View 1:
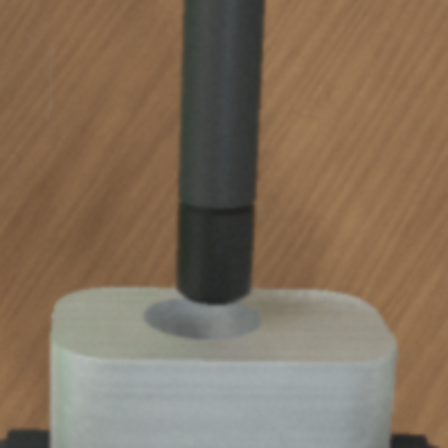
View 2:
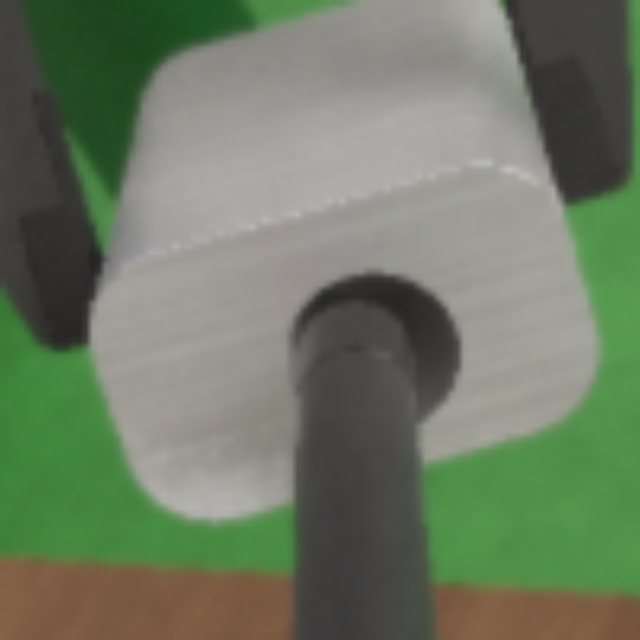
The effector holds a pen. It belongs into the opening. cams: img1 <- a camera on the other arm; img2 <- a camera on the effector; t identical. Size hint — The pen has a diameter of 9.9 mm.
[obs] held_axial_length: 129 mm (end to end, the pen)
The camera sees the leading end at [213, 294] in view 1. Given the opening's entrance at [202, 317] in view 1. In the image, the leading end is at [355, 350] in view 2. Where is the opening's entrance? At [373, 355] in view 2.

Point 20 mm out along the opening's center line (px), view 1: [207, 169]
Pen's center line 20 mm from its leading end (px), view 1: [218, 142]
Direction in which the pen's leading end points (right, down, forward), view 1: [-0.01, 0.96, 0.26]
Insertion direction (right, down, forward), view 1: [-0.01, 0.96, 0.26]
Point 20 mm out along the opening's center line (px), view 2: [378, 443]
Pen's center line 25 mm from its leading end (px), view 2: [358, 464]
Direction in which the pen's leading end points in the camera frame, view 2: [-0.09, -0.28, 0.95]
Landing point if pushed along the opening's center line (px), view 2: [354, 334]
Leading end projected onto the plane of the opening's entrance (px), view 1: [212, 323]
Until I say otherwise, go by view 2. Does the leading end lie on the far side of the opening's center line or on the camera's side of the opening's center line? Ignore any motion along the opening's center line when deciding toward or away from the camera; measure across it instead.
Camera's side
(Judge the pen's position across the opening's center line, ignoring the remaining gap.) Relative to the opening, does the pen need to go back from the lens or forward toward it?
Back from the lens, 2.1 mm.
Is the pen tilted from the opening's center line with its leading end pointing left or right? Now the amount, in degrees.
0°
